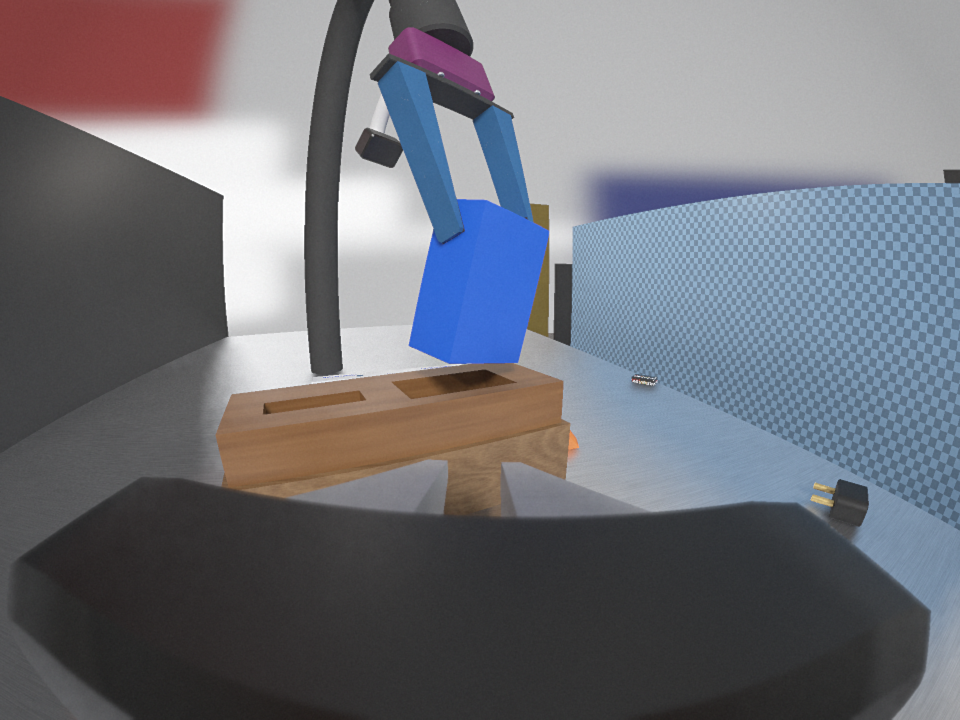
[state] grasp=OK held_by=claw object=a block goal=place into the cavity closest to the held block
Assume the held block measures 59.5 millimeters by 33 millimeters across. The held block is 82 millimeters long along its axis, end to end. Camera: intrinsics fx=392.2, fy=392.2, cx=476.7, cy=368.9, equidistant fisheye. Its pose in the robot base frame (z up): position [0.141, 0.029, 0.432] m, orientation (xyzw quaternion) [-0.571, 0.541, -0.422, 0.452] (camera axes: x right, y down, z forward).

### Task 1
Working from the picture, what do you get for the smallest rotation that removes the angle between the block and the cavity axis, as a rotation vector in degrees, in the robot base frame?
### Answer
[-13, -2, 0]
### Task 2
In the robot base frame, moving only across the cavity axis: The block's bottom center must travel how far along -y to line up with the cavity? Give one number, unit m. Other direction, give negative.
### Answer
-0.008
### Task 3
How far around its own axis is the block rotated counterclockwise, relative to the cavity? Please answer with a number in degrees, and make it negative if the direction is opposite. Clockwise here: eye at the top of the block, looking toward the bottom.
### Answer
20
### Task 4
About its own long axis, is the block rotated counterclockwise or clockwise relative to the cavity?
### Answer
counterclockwise
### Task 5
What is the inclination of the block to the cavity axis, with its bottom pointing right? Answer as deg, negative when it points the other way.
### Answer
-13
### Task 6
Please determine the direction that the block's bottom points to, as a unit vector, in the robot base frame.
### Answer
[-0.03, 0.23, -0.97]
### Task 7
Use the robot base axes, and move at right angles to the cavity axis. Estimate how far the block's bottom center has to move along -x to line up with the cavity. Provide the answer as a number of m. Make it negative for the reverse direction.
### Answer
0.001
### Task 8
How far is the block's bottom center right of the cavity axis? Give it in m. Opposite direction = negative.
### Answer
0.008
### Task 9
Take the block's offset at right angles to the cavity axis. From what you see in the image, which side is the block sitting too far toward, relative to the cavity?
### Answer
The right
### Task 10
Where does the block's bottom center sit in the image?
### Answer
[465, 355]
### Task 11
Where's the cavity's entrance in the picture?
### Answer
[452, 382]
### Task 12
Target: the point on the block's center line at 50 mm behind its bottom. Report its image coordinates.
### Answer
[485, 269]
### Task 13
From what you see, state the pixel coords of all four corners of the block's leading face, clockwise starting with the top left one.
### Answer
[408, 346], [478, 348], [518, 363], [449, 364]
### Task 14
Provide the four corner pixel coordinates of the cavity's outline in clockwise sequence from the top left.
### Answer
[390, 381], [485, 369], [517, 382], [411, 399]
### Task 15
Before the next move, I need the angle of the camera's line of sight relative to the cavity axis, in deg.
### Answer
75°
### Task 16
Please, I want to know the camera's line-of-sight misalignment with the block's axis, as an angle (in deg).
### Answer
79°
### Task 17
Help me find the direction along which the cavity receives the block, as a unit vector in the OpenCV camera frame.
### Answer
[0.01, 0.97, 0.24]
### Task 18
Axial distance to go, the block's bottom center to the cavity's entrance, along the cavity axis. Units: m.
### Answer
0.016 m
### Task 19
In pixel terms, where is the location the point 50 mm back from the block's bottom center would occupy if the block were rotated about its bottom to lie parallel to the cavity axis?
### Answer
[464, 267]
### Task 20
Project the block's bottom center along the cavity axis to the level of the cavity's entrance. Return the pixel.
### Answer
[466, 382]
